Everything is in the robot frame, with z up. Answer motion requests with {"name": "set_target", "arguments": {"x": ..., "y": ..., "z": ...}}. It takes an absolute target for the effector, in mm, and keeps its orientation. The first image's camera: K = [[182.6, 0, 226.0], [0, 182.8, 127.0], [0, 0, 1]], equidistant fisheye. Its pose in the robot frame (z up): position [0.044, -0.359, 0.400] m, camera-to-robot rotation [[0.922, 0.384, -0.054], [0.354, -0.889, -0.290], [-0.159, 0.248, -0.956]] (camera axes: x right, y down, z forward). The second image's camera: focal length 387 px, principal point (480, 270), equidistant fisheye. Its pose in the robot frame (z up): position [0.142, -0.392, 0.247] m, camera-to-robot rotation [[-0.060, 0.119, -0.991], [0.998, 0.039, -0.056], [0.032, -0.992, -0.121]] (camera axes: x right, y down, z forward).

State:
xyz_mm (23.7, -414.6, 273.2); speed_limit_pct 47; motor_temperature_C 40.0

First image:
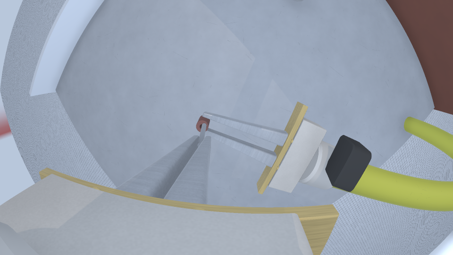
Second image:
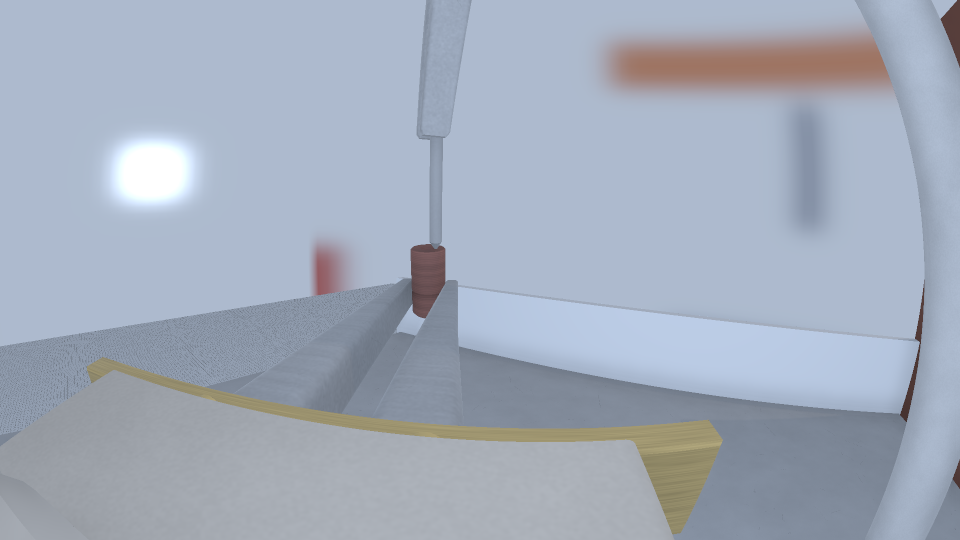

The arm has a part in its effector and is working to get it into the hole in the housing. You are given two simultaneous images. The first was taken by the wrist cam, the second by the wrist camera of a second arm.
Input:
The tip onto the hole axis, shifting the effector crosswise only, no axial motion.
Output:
{"name": "set_target", "arguments": {"x": 22.4, "y": -417.5, "z": 273.4}}
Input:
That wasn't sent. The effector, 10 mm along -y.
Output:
{"name": "set_target", "arguments": {"x": 23.7, "y": -424.6, "z": 273.2}}
